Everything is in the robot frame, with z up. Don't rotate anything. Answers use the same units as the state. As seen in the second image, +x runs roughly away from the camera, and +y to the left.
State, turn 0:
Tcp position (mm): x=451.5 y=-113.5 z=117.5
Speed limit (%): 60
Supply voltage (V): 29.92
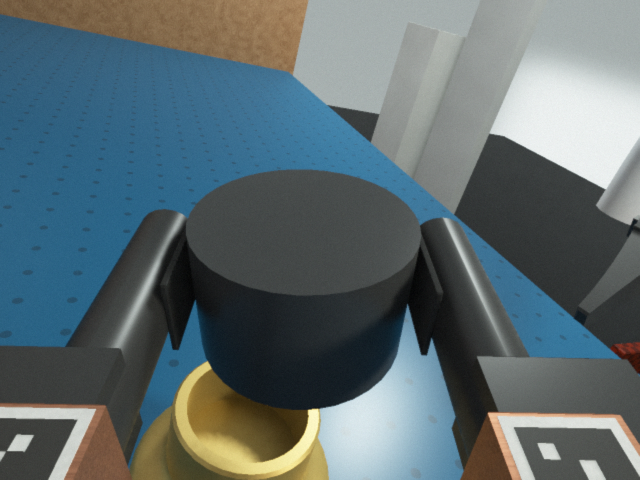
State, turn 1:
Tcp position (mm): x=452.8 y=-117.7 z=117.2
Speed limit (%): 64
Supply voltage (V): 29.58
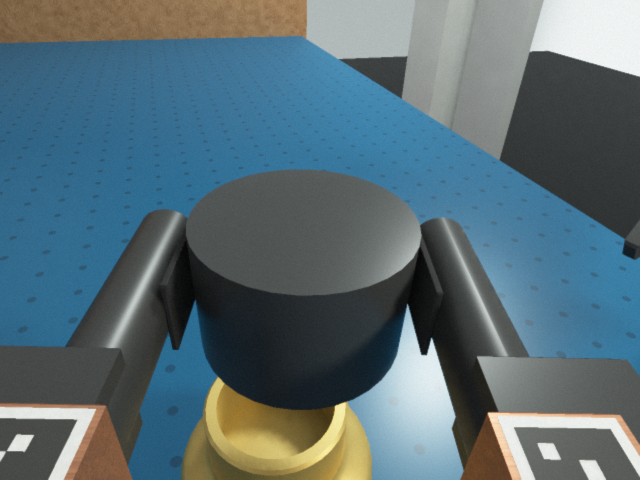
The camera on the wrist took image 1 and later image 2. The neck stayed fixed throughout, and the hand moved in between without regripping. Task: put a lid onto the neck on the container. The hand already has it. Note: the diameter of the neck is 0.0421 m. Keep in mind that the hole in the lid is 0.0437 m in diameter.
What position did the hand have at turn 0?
x=451.5 y=-113.5 z=117.5
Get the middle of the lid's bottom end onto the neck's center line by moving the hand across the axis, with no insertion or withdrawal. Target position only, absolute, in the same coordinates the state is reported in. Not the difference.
x=457.6 y=-110.9 z=117.2
